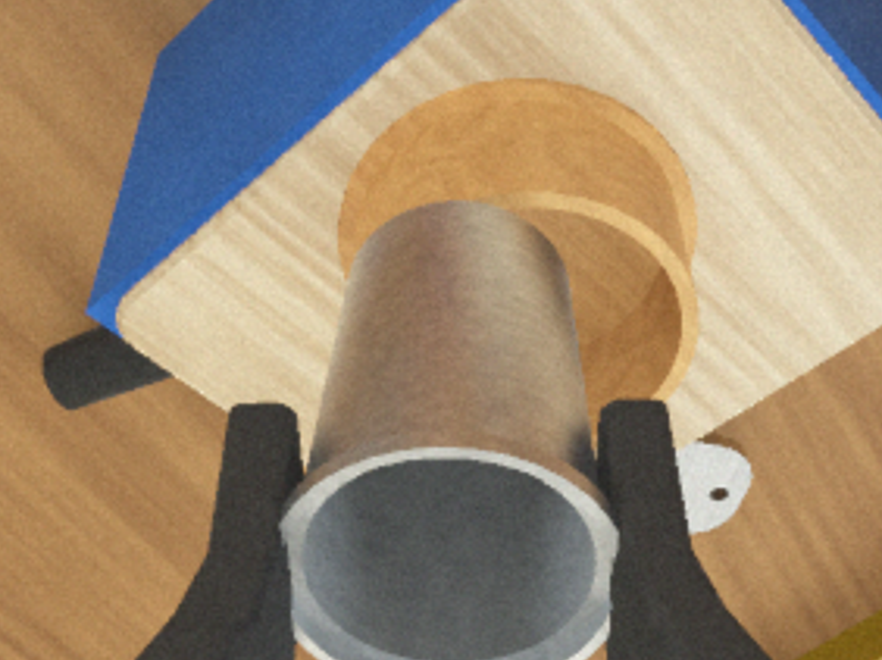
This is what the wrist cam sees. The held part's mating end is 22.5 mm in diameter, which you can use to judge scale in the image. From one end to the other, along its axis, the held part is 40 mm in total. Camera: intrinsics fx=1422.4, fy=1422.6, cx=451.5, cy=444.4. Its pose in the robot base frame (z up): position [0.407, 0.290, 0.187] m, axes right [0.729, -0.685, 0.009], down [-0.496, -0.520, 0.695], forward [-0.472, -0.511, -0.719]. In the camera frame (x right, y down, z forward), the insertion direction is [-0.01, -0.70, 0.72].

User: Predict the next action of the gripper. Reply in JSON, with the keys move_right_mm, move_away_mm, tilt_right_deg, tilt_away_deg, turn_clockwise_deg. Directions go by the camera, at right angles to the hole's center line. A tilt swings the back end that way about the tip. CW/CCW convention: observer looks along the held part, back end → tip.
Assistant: {"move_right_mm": 6.5, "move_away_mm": 7.6, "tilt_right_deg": 2, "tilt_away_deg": 4, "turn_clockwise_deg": 0}

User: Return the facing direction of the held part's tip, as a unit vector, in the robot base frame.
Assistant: [-0.02, -0.07, -1.00]

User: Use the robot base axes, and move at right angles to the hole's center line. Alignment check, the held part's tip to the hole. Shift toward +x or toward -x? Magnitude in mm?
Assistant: +x, 0.1 mm

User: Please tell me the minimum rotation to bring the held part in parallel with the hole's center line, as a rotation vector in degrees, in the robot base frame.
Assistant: [4, -1, 0]

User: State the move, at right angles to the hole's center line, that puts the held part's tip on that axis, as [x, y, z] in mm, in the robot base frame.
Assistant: [0.1, -10.0, 0.0]

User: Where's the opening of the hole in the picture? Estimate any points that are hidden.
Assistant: (523, 339)

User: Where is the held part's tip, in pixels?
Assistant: (458, 297)

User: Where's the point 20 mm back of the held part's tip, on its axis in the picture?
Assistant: (453, 424)

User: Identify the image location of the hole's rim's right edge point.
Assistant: (682, 331)

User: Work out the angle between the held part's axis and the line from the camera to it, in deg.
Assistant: 35°

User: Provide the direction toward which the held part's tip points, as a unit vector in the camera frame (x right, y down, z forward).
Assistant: [0.02, -0.65, 0.76]

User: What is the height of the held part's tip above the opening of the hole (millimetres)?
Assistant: 2.1 mm

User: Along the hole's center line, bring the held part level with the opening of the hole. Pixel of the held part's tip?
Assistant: (458, 284)

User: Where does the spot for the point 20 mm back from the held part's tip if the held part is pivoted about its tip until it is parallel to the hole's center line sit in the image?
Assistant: (460, 434)
